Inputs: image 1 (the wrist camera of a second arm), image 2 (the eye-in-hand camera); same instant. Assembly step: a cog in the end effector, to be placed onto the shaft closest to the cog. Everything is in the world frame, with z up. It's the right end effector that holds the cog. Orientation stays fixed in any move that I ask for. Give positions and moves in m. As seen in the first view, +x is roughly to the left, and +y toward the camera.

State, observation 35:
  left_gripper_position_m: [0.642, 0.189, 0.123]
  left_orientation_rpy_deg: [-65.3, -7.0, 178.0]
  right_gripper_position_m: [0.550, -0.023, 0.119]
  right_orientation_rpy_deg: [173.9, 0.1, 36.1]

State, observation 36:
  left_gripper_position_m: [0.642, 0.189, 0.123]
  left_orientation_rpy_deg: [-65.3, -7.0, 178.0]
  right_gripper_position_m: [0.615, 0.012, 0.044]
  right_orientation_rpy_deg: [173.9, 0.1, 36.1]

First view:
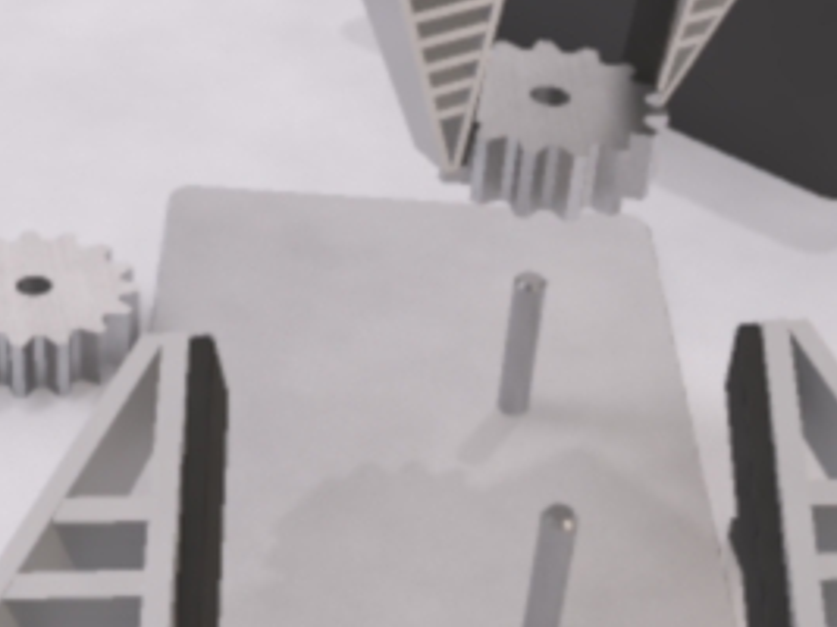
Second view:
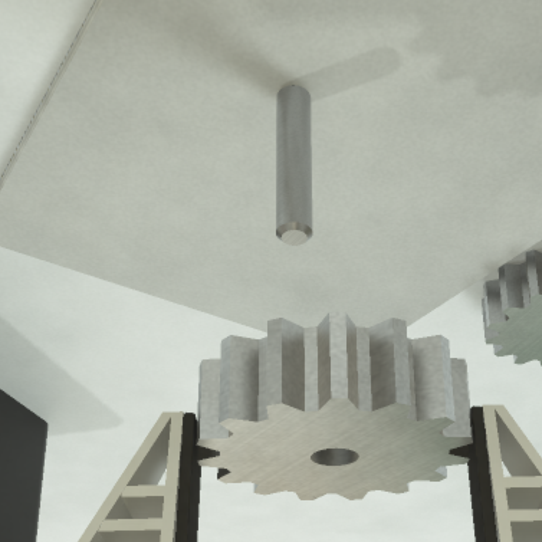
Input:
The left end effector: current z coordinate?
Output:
0.123 m
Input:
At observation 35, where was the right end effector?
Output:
[0.550, -0.023, 0.119]
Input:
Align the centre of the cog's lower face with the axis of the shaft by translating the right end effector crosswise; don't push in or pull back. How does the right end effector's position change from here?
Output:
[-0.002, -0.007, 0.000]
